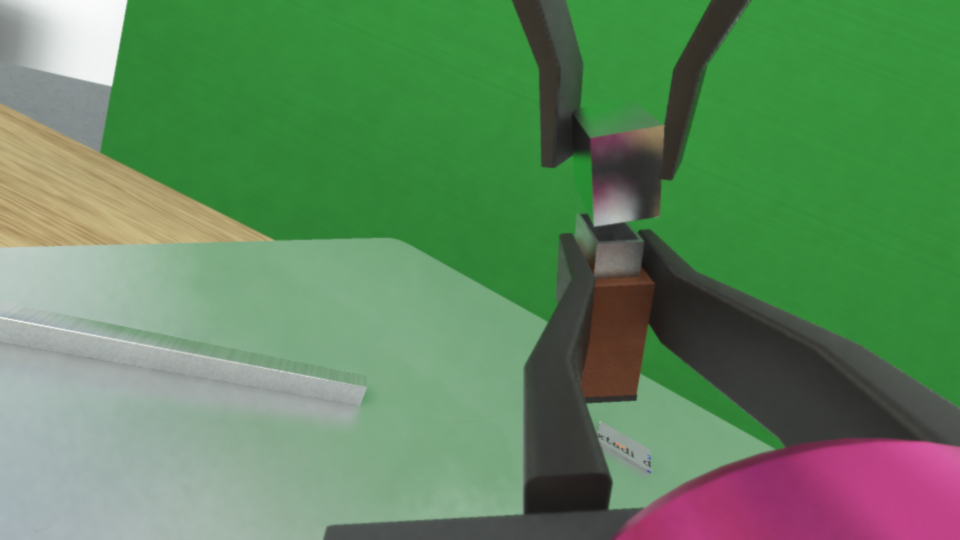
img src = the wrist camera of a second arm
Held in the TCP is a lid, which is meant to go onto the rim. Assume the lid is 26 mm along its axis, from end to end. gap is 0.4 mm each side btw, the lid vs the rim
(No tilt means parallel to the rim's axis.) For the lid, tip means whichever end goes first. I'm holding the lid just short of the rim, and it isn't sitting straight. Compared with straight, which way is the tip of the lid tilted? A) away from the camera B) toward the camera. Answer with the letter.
A

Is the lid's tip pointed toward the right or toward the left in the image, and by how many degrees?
Toward the right, 6.0°

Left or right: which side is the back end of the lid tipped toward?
Left

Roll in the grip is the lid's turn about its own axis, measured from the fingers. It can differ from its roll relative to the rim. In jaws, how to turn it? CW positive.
+27.6°

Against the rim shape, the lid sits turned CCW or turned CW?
CW

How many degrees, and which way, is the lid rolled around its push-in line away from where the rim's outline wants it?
2.4° clockwise.

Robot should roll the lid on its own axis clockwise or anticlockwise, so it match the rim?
anticlockwise

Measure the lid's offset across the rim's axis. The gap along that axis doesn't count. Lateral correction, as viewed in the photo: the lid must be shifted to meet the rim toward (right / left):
Left

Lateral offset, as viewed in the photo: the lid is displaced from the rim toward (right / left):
Right

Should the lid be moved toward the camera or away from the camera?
toward the camera
